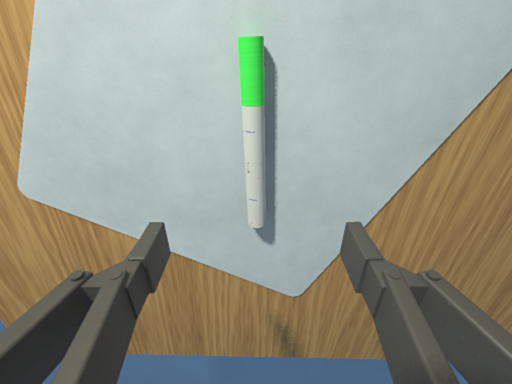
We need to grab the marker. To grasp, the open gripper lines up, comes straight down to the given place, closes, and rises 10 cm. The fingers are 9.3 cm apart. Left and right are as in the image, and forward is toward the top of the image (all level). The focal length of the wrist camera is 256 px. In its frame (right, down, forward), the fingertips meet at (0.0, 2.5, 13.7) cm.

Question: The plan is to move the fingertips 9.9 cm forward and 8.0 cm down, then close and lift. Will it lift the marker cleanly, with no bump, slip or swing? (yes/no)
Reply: yes

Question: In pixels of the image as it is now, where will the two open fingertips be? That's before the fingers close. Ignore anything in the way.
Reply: (178, 28) and (329, 28)
